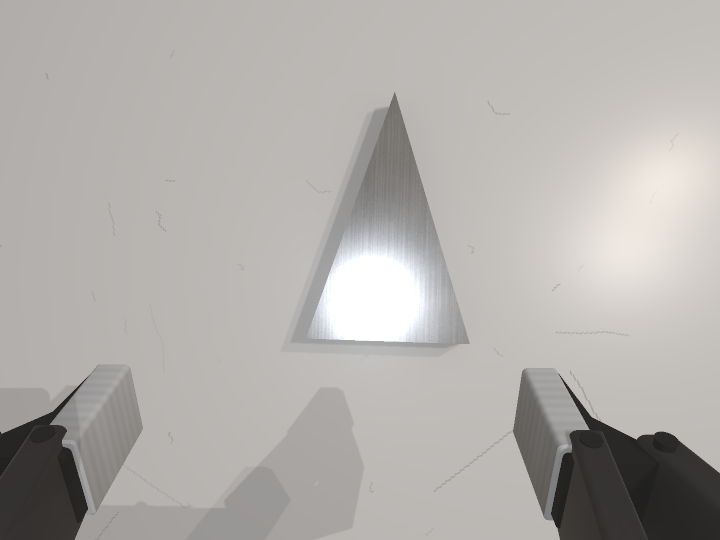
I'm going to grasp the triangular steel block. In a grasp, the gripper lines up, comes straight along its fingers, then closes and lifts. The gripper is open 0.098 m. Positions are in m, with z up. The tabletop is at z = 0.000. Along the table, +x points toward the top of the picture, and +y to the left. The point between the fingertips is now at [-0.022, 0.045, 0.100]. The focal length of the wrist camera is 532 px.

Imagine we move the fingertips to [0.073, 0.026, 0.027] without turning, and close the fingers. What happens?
The fingers miss it, and close on air.

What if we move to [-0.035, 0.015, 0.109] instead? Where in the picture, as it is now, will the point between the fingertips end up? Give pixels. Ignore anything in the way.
[449, 460]

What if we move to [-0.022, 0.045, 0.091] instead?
[328, 395]
